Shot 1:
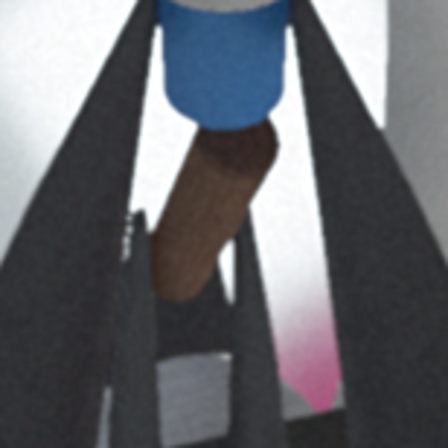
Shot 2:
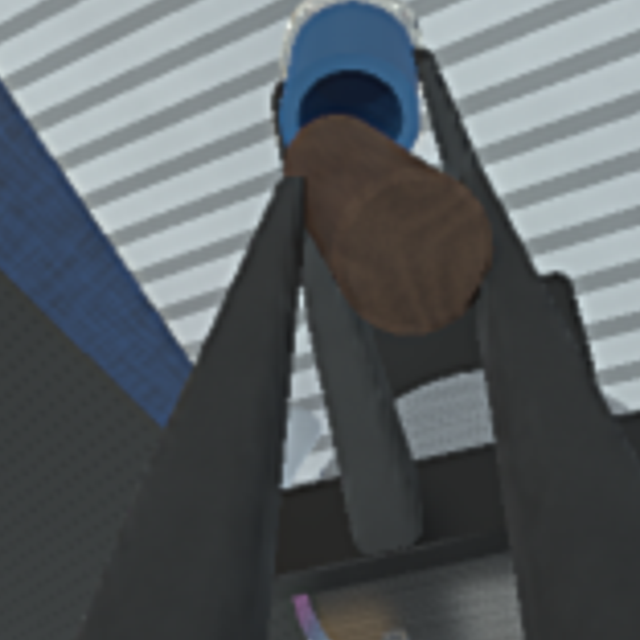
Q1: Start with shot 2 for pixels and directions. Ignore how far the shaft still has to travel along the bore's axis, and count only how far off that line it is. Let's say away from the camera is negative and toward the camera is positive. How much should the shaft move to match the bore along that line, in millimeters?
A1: +3 mm

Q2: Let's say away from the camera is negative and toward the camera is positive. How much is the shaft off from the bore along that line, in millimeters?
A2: -3 mm

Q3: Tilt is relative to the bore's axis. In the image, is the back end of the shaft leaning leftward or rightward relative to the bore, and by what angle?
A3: Rightward, 8°

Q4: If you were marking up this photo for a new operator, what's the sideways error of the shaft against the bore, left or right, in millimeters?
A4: Left, 2 mm

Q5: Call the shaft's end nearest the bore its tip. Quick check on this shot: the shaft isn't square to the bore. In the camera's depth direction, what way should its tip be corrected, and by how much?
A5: Toward the camera, 20°

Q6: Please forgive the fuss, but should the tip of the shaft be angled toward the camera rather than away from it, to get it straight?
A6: Yes

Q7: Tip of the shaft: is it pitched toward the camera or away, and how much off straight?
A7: Away, 20°
